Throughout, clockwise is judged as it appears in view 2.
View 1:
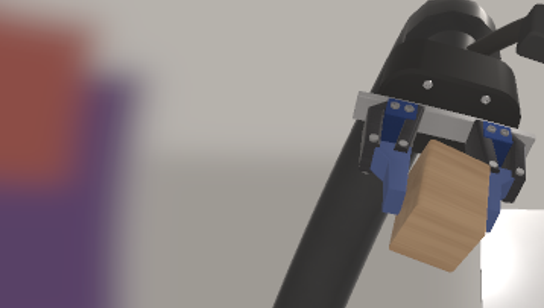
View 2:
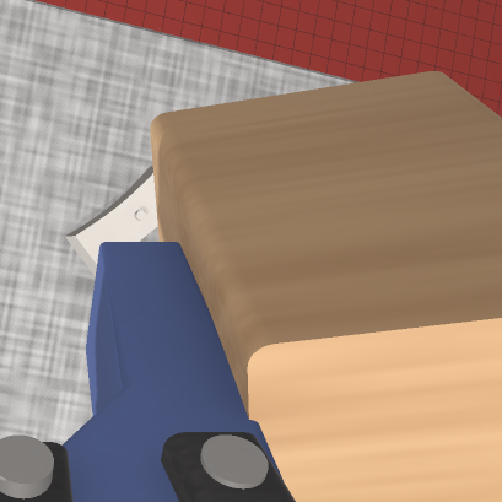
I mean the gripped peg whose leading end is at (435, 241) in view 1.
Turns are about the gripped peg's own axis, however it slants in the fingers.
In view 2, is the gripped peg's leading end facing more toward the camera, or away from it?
away
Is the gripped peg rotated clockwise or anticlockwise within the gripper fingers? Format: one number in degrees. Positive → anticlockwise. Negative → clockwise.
+11
